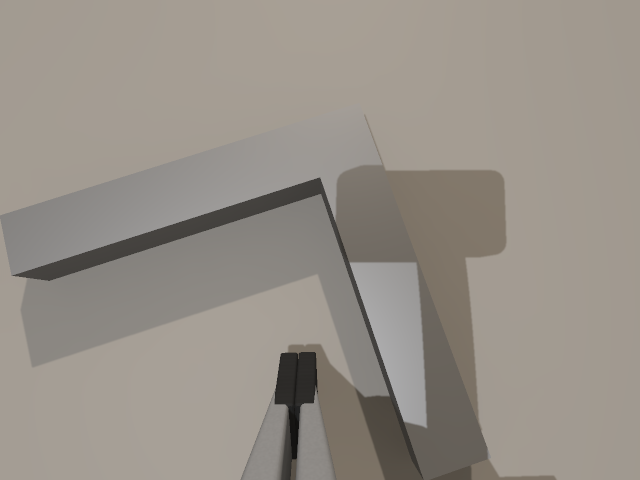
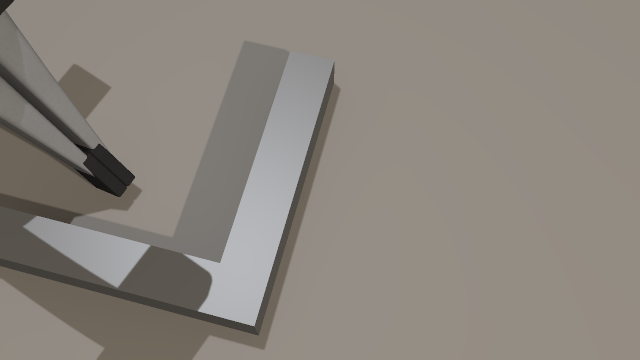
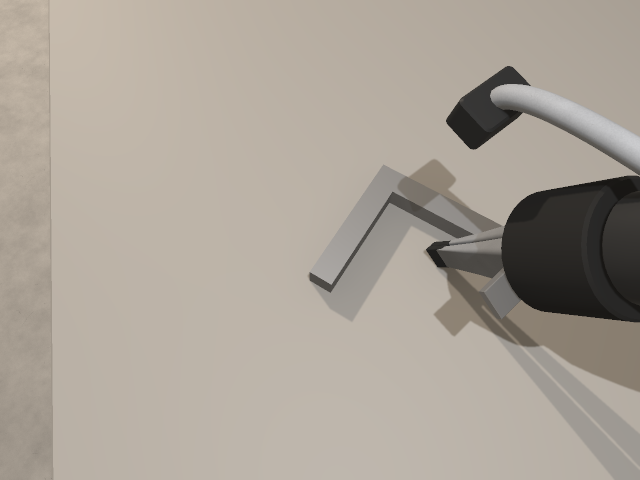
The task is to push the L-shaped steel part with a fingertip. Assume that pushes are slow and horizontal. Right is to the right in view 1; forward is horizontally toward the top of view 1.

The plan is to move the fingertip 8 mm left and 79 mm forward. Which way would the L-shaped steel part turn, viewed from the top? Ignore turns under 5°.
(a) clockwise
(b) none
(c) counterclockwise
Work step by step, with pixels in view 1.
The push goes from [299, 376] to [278, 154].
In view 1, it goes mostly up.
The center of mass is at [282, 243].
The push's line passes through the center of mass.
Pushing up, through the center of mass, slides it with almost no turn.
Answer: b

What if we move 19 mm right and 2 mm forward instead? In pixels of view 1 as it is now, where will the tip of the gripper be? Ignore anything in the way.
[355, 369]

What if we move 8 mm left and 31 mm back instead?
[274, 477]
